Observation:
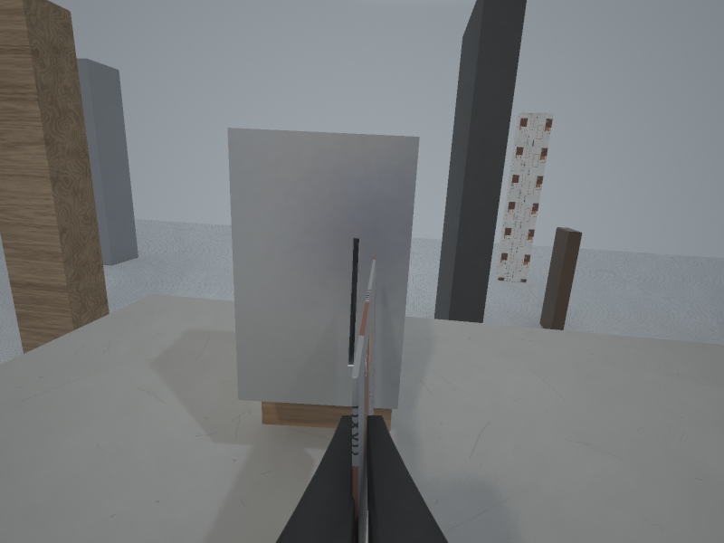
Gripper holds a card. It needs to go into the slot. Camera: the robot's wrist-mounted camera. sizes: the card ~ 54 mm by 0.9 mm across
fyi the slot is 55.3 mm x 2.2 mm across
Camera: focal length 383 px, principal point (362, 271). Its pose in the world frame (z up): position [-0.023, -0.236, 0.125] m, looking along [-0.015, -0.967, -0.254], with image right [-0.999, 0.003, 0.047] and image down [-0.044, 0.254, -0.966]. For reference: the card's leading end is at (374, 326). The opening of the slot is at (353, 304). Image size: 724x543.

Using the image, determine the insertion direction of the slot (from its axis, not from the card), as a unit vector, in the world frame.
[-0.03, -1.00, 0.00]
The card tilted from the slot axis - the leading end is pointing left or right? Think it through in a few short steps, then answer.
Leading end at (374, 326)
50 mm back along its center line: (367, 402)
If it were straight, that would be at (374, 406)
The difference has a component of 7.6 px left
At about 4.05 px/mm, that's 7.6 / 4.05 = 1.9 mm
Its tail end leans asin(1.9 / 50) = 2° that way, so its leading end points right
Answer: Right
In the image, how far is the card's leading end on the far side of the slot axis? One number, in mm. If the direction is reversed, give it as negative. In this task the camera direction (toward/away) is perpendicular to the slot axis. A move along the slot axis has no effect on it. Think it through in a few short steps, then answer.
Leading end at (374, 326), slot at (353, 304)
Gap along the axis ≈ 16.5 mm
Pushed straight in, it lands at (374, 311)
Its miss has a component of 5.0 px away from the camera
Scale that way ≈ 2.27 px/mm
Offset = 5.0 / 2.27 = 2.2 mm
Answer: 2.2
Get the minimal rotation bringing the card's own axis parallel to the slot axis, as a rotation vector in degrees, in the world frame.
[-1, 0, 2]
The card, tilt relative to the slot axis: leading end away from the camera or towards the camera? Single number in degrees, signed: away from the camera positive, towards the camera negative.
1
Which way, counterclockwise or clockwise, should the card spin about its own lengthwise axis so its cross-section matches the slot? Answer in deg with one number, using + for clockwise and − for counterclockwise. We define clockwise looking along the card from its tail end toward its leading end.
3
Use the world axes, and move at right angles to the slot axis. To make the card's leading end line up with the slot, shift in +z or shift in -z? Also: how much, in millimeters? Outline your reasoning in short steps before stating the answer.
Move right ≈ -8.8 mm, along [-1.00, 0.03, -0.02]
Move away from the camera ≈ -2.2 mm, along [0.02, 0.00, -1.00]
z: -8.8 × -0.02 + -2.2 × -1.0 = 2.4 mm
Answer: +z, 2.4 mm
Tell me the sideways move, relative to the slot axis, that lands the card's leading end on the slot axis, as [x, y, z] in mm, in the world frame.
[8.7, -0.3, 2.4]
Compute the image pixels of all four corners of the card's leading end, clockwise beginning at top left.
(373, 259), (376, 259), (374, 388), (372, 388)
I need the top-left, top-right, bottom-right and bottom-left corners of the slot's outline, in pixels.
(353, 239), (359, 239), (353, 365), (348, 364)
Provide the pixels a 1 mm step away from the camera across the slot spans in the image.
2.3
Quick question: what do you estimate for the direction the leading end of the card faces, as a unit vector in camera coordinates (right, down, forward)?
[0.07, -0.24, 0.97]
